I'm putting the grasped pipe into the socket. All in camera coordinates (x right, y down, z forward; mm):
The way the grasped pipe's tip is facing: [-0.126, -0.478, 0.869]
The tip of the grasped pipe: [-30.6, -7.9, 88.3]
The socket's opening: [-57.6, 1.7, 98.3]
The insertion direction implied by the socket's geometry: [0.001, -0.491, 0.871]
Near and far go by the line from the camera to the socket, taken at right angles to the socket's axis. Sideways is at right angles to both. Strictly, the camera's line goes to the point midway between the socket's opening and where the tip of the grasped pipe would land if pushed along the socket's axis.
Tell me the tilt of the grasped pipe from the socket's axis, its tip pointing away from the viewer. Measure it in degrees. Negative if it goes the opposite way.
6

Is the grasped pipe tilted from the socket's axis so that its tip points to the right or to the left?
Left

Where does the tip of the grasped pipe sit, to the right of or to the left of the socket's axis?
Right

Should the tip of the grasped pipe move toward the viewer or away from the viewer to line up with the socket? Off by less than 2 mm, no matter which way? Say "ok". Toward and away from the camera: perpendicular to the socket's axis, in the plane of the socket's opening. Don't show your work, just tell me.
Away
